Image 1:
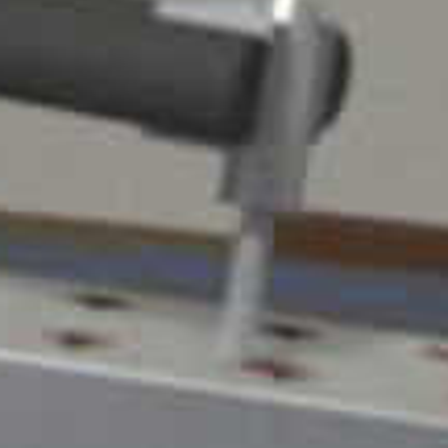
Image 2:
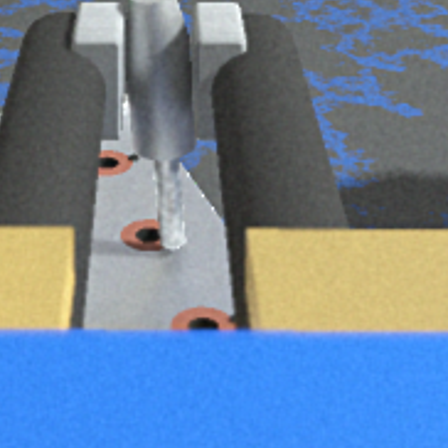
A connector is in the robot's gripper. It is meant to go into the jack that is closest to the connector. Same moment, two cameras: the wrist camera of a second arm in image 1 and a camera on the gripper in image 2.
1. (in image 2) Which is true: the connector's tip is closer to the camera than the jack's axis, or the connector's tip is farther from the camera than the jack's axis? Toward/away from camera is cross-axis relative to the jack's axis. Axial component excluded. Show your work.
Image 2: bottom at [173, 244], jack at [149, 235]
Image 1: bottom at [235, 356], jack at [280, 370]
Let g be the gap along the axis, d the offset away from image 2's camera, and s the offset to the right in image 2
s ≈ 3.8 mm
In image 2 it looks -1.4 mm out along the axis: 0.84 g + 0.54 d - 0.01 s = -1.4
In image 1 it looks -5.6 mm across the axis (right is positive): 0.95 d - 0.33 s = -5.6
Solving: g = 1.3 mm, d = -4.6 mm
Answer: closer
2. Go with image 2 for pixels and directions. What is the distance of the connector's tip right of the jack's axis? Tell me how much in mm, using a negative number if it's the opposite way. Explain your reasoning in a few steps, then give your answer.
Bottom at [173, 244], jack at [149, 235]
Gap along the axis ≈ 1.3 mm
Pushed straight in, it lands at [172, 251]
Its miss has a component of 23.7 px right
Scale that way ≈ 6.29 px/mm
Offset = 23.7 / 6.29 = 3.8 mm
Answer: 3.8
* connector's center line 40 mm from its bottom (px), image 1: [287, 17]
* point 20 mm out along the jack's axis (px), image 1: [305, 206]
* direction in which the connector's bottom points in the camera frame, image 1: [-0.15, 0.97, 0.20]
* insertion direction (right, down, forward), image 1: [-0.14, 0.95, 0.28]
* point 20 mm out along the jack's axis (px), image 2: [149, 124]
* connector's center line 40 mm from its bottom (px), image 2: [153, 9]
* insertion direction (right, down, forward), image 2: [-0.01, 0.93, 0.37]
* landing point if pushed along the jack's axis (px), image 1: [233, 367]
